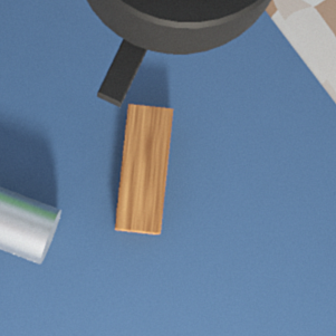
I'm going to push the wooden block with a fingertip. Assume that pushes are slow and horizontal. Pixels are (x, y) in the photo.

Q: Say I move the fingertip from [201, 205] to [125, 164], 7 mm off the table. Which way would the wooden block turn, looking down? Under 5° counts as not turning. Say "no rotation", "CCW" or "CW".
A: CW
